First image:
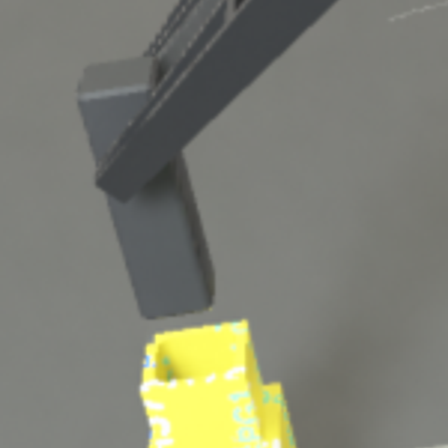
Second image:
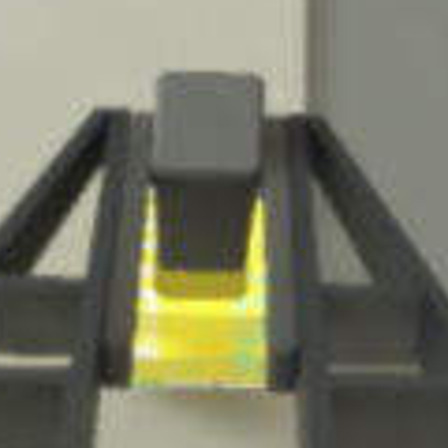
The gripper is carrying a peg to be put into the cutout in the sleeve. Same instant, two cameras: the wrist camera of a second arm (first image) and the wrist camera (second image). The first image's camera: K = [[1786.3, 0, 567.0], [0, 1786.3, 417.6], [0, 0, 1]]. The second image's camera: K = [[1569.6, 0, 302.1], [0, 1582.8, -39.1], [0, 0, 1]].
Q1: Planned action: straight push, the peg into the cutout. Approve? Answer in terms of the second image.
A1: Yes. It's lined up and straight, so guide it straight in.
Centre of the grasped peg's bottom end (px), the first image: (179, 298)
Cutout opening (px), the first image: (195, 355)
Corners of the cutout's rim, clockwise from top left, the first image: (157, 339), (236, 327), (234, 372), (152, 384)
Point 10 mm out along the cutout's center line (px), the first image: (176, 285)
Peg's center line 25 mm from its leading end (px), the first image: (125, 107)
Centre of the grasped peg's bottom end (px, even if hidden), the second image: (203, 228)
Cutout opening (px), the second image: (202, 250)
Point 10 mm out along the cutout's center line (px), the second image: (203, 223)
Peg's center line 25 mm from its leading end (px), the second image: (208, 139)
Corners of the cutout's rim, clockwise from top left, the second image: (154, 200), (253, 203), (251, 302), (149, 299)
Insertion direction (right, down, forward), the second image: [-0.07, 0.42, 0.90]
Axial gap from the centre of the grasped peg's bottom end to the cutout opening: 8.2 mm
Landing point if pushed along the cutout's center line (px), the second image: (202, 250)
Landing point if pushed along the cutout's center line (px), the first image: (195, 355)
